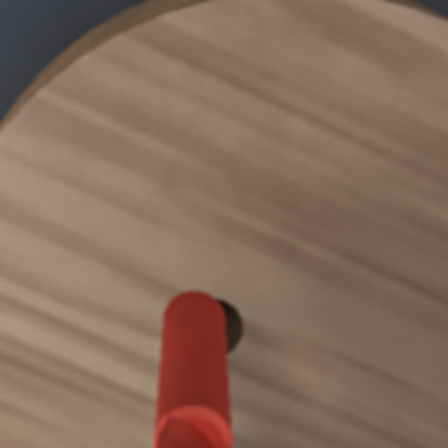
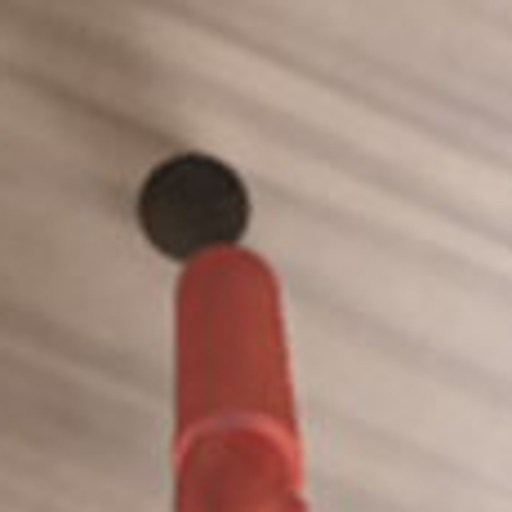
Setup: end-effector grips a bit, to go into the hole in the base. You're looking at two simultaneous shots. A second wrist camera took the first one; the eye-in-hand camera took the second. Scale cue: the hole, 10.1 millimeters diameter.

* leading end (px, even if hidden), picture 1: [193, 317]
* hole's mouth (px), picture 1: [211, 328]
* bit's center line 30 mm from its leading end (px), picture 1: [193, 402]
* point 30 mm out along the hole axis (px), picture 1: [220, 416]
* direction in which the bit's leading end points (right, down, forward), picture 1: [0.02, -0.23, 0.97]
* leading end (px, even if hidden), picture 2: [226, 293]
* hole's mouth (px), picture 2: [193, 209]
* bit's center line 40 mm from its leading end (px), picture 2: [237, 467]
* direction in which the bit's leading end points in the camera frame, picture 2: [-0.03, -0.41, 0.91]
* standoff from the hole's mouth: 8.5 mm
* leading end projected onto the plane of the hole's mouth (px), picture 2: [228, 266]
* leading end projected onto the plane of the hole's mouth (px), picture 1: [192, 296]

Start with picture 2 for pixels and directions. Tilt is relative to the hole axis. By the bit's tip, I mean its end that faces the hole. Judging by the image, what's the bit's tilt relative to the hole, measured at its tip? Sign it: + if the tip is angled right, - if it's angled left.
-2°

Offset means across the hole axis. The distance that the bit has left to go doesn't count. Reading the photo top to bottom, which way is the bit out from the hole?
Toward the bottom

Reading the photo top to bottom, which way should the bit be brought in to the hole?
Toward the top

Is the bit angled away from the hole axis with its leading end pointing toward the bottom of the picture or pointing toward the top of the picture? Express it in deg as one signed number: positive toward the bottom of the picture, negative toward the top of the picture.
-1

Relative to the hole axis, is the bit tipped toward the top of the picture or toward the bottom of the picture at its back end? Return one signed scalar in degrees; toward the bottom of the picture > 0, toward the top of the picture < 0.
1

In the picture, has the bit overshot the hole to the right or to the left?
It has overshot to the right.

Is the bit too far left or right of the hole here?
right
